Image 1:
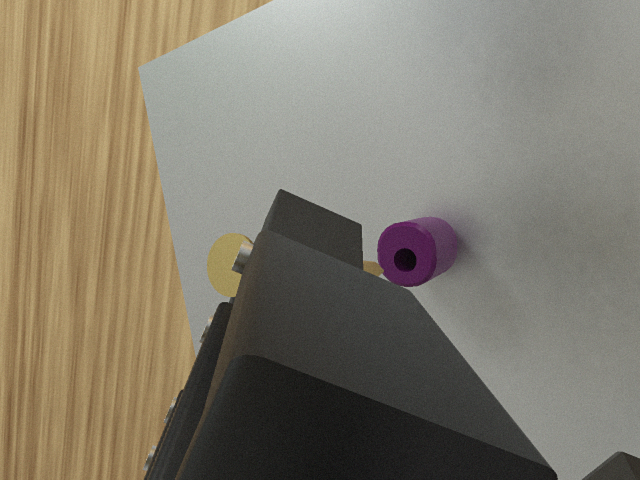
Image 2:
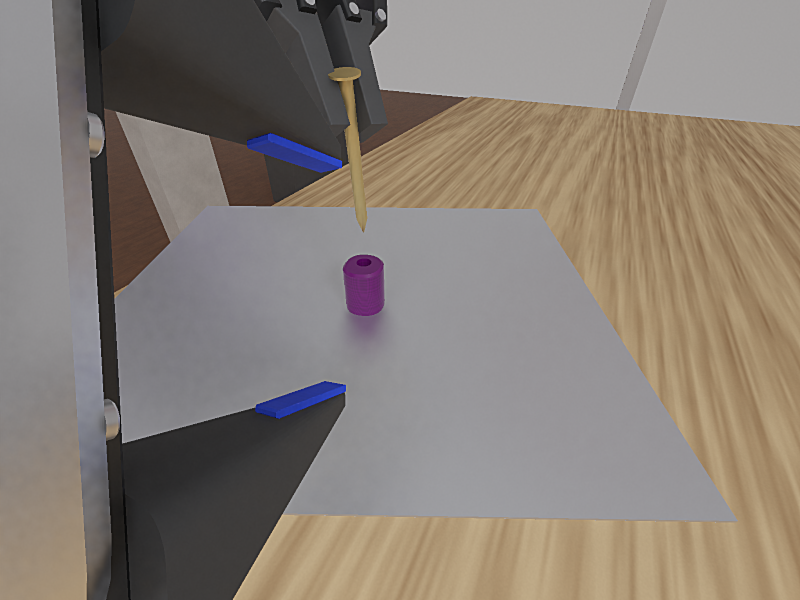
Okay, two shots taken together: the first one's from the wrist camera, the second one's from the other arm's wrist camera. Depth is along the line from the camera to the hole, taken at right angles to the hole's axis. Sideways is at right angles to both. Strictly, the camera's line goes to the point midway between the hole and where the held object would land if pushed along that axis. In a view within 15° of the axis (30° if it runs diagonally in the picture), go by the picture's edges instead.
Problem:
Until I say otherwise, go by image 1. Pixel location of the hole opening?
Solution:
(405, 260)

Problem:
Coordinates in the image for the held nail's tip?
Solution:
(382, 270)

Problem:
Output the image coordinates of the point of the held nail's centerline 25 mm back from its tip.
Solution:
(349, 269)

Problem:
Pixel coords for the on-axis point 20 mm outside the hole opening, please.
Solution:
(383, 268)

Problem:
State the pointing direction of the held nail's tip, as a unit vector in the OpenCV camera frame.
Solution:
[0.50, 0.06, 0.86]

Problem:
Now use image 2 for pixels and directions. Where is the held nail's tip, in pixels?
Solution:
(363, 231)

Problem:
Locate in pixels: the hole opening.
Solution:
(363, 262)

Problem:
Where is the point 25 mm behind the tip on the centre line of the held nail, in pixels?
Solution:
(358, 191)

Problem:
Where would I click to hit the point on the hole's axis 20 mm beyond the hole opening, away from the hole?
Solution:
(361, 231)

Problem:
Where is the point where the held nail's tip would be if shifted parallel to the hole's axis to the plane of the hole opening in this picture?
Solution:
(365, 261)

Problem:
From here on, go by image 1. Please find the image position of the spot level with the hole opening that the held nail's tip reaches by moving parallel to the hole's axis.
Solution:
(403, 262)

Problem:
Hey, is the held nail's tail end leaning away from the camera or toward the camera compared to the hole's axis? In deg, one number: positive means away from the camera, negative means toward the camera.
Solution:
-4

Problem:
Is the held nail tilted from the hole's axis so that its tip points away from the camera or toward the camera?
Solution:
Away

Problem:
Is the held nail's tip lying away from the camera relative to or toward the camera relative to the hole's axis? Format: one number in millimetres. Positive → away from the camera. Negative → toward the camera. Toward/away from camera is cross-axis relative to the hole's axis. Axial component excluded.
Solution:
0.9

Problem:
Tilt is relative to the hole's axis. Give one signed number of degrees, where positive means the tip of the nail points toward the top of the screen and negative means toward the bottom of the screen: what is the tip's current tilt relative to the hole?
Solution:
-9

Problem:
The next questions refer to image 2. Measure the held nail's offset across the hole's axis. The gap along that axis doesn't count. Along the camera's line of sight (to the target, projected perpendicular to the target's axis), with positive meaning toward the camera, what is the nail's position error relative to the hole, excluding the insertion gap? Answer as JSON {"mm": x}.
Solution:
{"mm": -0.7}

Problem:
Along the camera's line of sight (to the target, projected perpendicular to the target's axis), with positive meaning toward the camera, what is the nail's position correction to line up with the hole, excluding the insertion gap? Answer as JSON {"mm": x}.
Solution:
{"mm": 0.7}
